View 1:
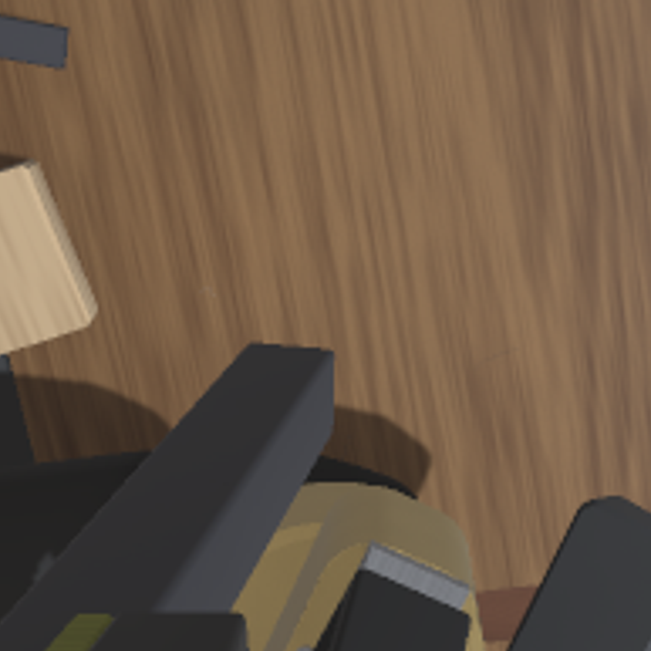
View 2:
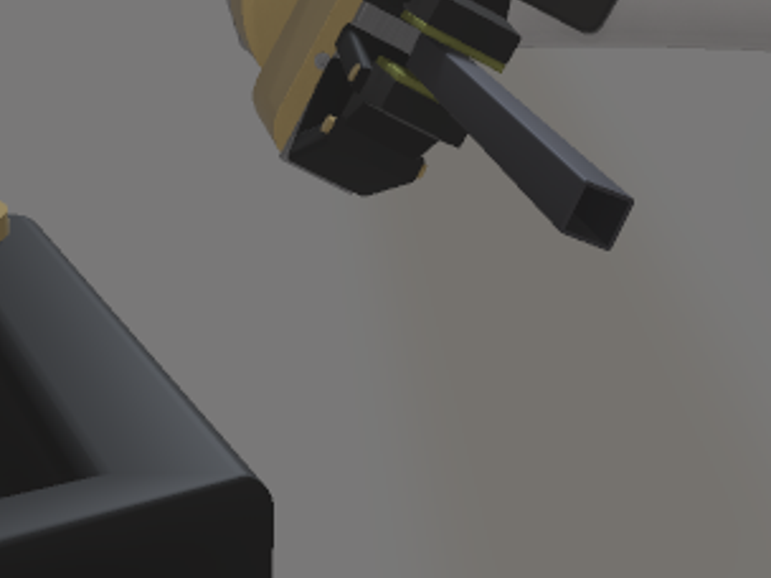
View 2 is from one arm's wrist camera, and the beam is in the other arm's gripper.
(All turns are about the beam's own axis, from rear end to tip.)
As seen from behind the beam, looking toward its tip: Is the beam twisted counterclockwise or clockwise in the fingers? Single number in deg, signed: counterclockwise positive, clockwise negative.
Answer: -5
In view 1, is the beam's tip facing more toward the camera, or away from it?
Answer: away
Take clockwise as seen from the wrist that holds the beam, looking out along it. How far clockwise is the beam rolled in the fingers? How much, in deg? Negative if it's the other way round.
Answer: 5
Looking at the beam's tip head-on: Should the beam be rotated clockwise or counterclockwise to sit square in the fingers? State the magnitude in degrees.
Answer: clockwise, 5 degrees
